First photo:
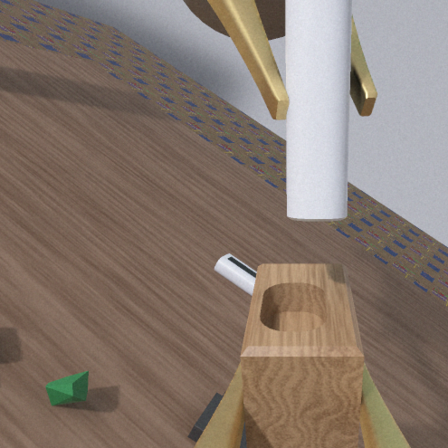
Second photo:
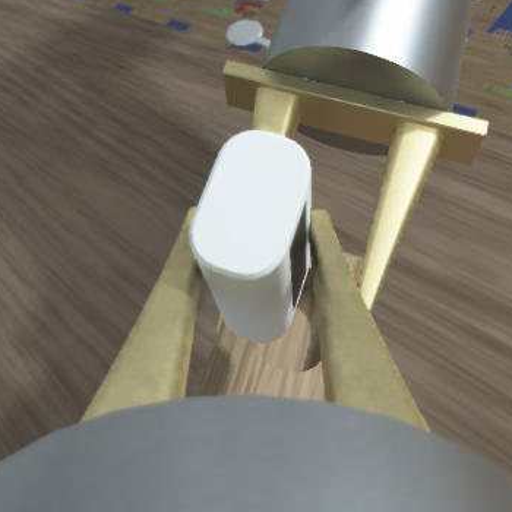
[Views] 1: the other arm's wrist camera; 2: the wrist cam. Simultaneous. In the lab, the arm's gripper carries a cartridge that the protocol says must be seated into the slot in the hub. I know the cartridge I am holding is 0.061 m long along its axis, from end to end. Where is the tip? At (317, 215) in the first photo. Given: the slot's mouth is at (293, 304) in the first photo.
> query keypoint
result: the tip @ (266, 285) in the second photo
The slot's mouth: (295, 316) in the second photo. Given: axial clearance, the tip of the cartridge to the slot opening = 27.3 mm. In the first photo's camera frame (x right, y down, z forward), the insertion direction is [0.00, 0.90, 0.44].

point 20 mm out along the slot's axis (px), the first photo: (293, 246)
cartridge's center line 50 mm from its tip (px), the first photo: (318, 33)
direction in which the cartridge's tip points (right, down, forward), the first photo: [0.00, 0.97, 0.24]
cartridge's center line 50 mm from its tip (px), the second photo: (254, 219)
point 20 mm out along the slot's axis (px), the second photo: (299, 283)
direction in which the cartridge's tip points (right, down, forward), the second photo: [0.07, 0.49, 0.87]
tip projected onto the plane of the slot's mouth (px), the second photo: (264, 330)
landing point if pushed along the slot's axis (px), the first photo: (315, 295)
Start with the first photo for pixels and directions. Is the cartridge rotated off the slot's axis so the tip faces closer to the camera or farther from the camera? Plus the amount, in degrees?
closer, 12°
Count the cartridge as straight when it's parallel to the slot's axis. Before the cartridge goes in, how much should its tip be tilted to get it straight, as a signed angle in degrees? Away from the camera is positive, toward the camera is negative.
+12°
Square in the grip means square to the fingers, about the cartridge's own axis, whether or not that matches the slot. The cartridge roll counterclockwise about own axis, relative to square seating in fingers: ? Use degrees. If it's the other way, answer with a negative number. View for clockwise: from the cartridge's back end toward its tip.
-18
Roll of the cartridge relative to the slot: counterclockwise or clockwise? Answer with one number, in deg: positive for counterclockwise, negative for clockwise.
-3
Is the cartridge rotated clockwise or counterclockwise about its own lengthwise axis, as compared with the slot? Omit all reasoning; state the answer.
clockwise
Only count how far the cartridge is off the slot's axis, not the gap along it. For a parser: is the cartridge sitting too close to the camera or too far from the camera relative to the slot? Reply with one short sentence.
It is too far from the camera.
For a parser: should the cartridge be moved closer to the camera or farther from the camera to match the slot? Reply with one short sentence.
It should be moved closer to the camera.
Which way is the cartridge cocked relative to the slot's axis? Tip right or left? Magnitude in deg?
0°
